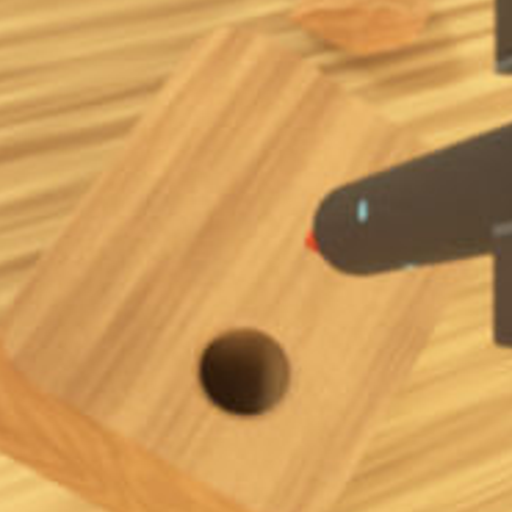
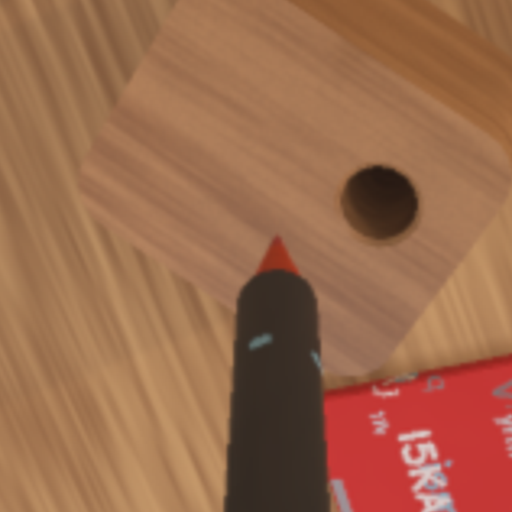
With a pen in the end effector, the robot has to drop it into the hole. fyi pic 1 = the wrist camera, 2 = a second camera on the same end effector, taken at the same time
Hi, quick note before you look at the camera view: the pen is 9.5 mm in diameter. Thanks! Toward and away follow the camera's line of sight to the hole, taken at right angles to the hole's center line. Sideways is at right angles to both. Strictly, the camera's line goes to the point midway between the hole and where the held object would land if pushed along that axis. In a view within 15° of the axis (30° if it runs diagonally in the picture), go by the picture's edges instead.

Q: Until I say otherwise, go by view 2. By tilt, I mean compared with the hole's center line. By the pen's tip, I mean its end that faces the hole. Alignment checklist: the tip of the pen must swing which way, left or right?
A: right
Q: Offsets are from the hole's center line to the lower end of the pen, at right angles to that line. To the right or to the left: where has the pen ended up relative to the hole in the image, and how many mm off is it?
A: To the left, 10.4 mm
